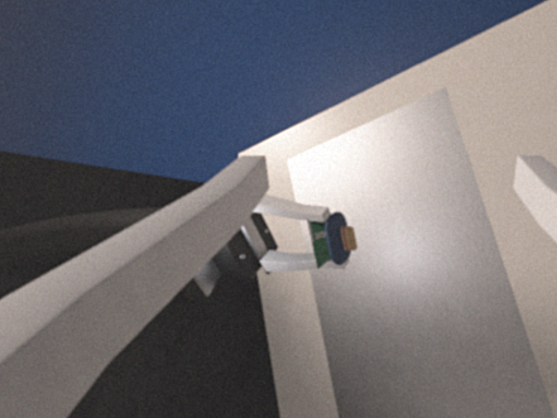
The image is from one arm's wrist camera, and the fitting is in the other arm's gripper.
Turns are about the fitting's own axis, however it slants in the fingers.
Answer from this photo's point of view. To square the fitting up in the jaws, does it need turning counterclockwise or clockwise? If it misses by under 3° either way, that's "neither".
counterclockwise
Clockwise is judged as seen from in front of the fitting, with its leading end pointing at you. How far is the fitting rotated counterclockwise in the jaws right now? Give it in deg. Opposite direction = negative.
-18
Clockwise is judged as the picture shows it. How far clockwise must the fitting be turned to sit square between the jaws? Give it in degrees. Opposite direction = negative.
-18
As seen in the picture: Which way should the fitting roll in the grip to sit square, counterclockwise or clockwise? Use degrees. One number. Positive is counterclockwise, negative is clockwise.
18
